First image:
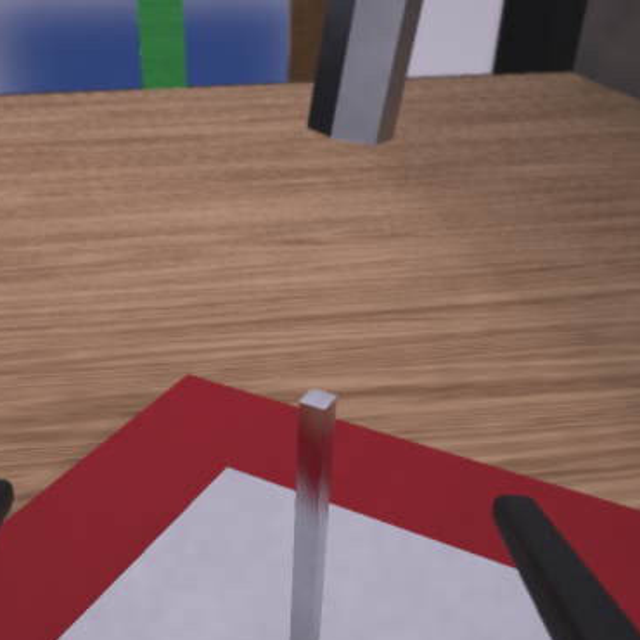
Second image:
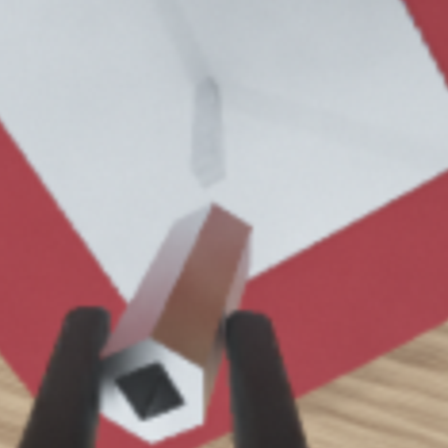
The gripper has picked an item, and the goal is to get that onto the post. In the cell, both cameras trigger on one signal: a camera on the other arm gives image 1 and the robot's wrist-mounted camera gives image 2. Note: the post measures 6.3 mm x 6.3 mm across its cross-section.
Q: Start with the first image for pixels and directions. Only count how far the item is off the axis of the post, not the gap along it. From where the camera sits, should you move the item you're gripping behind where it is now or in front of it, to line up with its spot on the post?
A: Behind
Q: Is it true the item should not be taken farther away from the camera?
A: No
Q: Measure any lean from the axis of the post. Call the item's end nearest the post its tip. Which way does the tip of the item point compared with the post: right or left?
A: Left
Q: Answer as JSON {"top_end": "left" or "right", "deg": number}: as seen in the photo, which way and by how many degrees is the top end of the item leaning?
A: {"top_end": "right", "deg": 8}
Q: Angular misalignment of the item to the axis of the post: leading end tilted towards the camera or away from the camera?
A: Towards
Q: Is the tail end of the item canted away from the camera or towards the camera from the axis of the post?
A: Away
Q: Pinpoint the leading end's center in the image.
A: (349,135)
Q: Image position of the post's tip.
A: (318,398)
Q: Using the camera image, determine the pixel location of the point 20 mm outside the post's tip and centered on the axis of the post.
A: (322,315)
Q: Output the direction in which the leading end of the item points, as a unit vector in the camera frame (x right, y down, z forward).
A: [-0.13, 0.85, 0.51]
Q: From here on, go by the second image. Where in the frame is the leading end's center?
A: (213,243)
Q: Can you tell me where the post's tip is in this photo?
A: (208,171)
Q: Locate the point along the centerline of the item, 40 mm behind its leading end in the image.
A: (163,360)
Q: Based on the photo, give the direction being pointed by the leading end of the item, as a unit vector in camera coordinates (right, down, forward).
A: [0.21, -0.38, 0.90]
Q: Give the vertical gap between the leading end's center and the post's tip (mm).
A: 56 mm
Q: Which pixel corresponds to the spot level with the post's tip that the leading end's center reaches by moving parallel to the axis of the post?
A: (211,146)
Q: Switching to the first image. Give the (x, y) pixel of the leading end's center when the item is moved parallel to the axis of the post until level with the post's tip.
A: (330,412)
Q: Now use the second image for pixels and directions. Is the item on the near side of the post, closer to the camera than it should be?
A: Yes
